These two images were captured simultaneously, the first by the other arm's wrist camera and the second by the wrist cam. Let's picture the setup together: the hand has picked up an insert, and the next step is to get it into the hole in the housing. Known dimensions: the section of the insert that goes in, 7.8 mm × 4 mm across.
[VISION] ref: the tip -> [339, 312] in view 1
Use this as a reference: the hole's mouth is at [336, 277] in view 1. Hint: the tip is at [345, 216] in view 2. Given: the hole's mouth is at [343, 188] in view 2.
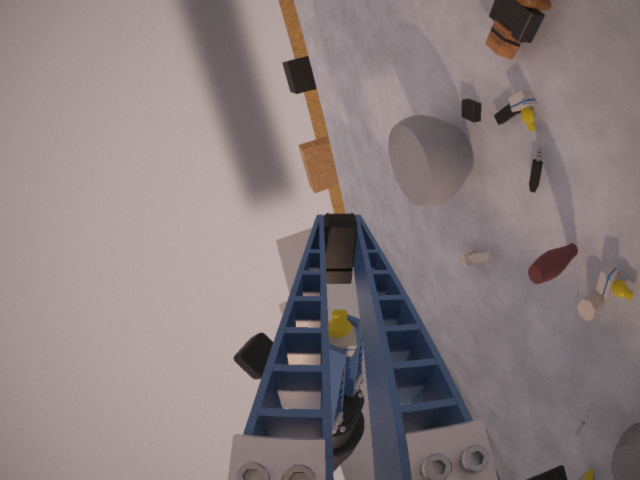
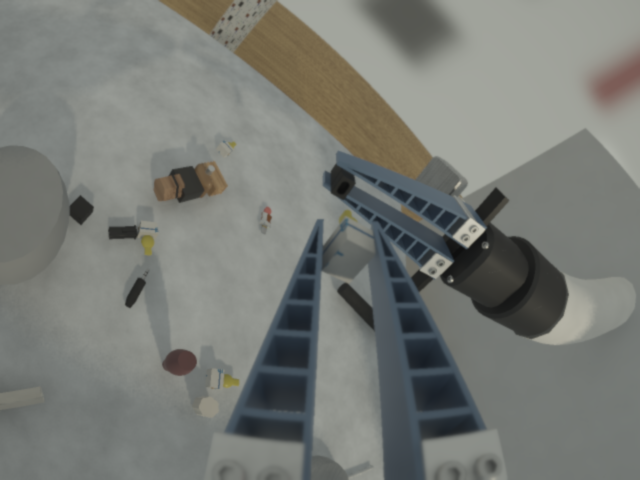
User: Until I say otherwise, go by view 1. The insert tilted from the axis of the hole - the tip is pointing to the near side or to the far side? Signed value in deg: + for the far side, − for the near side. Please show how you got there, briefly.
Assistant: Tip at [339, 312]
30 mm back along its center line: [336, 344]
If it were straight, that would be at [336, 344]
The difference has a component of 0.0 px to the far side
At about 1.47 px/mm, that's 0.0 / 1.47 = 0.0 mm
Its back end leans asin(0.0 / 30) = 0° that way
Answer: 0

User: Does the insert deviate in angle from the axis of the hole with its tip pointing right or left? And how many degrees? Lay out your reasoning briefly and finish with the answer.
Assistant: Tip at [339, 312]
30 mm back along its center line: [336, 344]
If it were straight, that would be at [336, 344]
The difference has a component of 0.0 px left
At about 1.77 px/mm, that's 0.0 / 1.77 = 0.0 mm
Its back end leans asin(0.0 / 30) = 0° that way
Answer: 0°

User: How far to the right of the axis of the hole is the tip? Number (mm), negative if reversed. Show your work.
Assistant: Tip at [339, 312], hole at [336, 277]
Gap along the axis ≈ 22.4 mm
Pushed straight in, it lands at [342, 280]
Its miss has a component of 6.3 px right
Scale that way ≈ 2.29 px/mm
Offset = 6.3 / 2.29 = 2.8 mm
Answer: +2.8

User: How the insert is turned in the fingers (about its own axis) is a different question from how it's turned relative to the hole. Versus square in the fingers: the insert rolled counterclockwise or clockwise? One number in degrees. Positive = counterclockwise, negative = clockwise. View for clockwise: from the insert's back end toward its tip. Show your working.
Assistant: Across its tip, its midline runs from [331, 312] to [347, 312]
Square in the fingers, that would run from [332, 309] to [346, 315]
So it's rolled about 29° clockwise
Answer: -29

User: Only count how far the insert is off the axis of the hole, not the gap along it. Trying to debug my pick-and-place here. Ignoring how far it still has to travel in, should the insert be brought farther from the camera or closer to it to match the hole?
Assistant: Farther
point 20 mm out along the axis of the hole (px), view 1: [334, 306]
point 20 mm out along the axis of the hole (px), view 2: [344, 207]
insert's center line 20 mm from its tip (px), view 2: [346, 242]
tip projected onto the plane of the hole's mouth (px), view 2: [343, 193]

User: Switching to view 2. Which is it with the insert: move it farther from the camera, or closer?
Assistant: Move it closer to the camera, 3.1 mm.

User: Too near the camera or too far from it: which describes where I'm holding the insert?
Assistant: Too far from it.
